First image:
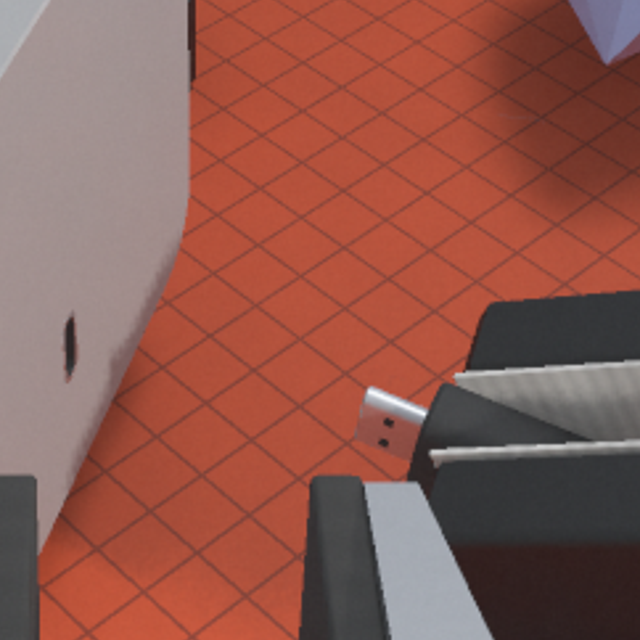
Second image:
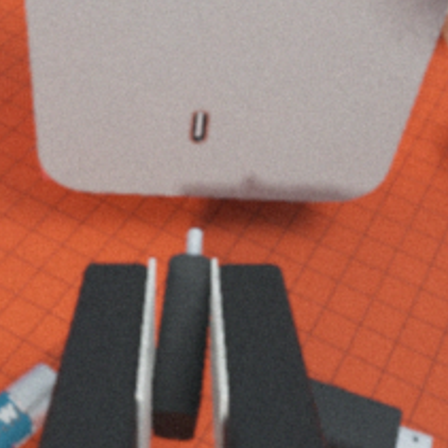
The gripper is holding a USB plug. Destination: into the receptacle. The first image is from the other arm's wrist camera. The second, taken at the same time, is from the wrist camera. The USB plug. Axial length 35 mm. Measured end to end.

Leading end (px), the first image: (361, 412)
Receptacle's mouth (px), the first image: (69, 347)
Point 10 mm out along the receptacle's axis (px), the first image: (153, 366)
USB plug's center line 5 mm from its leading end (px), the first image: (404, 430)
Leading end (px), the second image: (195, 241)
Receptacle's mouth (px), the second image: (199, 127)
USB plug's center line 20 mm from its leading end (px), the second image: (183, 339)
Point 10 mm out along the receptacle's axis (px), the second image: (200, 159)
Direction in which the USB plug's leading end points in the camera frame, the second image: [0.11, -0.80, 0.59]
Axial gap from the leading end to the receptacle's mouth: 34.3 mm
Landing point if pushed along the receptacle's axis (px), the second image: (192, 118)
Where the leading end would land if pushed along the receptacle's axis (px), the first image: (63, 342)

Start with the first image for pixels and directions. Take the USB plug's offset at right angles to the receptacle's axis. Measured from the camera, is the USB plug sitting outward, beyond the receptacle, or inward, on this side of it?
Inward

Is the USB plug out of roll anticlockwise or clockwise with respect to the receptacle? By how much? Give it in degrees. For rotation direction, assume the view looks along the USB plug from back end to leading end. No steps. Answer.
Anticlockwise, 4°

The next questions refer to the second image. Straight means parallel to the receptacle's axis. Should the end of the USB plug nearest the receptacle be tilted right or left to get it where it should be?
left

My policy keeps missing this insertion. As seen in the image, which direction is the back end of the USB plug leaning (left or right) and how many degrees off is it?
Left, 7 degrees

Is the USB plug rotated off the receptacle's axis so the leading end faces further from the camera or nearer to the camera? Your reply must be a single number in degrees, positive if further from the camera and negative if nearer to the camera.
-6
